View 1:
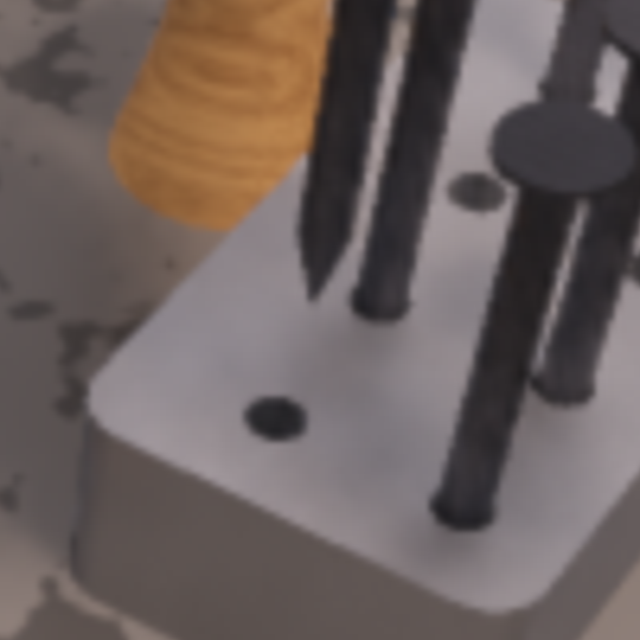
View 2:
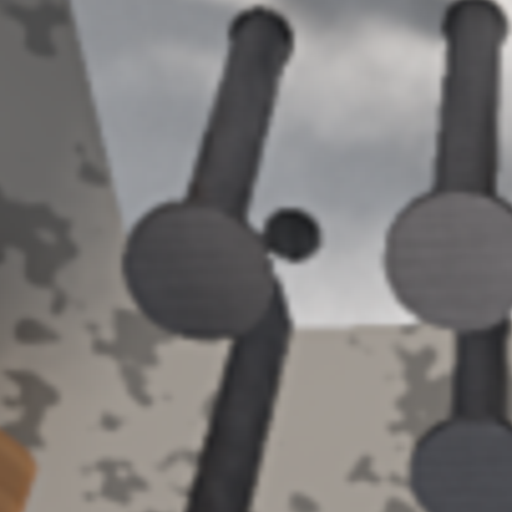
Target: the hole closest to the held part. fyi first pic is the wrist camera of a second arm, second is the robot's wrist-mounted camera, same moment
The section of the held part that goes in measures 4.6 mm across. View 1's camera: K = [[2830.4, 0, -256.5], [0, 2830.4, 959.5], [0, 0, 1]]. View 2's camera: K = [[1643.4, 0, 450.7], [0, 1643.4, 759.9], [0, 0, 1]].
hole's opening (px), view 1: (276, 418)
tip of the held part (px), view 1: (312, 300)
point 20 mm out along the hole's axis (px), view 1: (311, 231)
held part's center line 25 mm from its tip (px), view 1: (359, 36)
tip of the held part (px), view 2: (276, 278)
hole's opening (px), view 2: (292, 235)
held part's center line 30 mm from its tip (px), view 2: (221, 497)
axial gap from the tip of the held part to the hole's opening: 11 mm
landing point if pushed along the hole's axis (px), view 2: (290, 210)
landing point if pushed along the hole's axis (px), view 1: (292, 403)
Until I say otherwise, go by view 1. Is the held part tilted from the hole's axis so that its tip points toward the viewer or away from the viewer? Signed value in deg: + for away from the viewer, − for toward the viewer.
-1
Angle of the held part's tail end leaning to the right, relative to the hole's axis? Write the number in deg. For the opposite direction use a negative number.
-1
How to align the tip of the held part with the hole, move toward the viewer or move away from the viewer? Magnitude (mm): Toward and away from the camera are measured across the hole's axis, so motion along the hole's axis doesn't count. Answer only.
toward, 2 mm
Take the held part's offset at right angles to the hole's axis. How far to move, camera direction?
2 mm toward the camera.
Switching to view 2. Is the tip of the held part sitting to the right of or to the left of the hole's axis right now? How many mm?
left, 1 mm
